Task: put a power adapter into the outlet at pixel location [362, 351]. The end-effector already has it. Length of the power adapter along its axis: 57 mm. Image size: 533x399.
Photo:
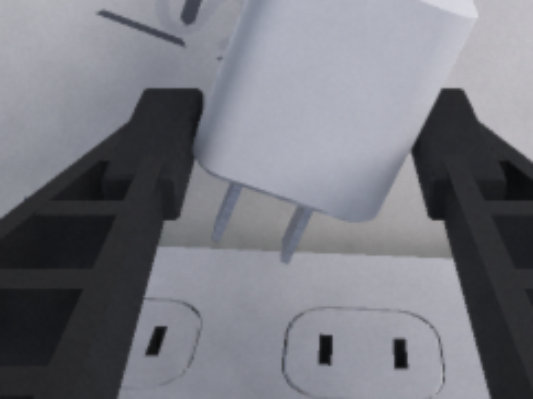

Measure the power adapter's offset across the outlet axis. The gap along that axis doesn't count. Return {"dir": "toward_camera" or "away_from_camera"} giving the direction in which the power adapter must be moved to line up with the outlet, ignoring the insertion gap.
{"dir": "toward_camera"}
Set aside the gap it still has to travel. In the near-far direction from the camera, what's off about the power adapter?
It's too far from the camera.
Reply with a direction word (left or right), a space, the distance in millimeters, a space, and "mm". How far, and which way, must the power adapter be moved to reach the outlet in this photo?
right 19.5 mm
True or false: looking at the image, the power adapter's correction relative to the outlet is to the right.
True
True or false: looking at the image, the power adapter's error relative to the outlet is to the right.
False
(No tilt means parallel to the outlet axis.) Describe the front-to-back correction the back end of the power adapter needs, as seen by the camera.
Leaning away from the camera
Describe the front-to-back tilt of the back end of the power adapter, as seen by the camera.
Leaning toward the camera
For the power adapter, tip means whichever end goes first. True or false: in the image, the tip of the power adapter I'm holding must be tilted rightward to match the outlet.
True
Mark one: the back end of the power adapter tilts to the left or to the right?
right
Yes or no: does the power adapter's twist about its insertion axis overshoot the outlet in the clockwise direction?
No
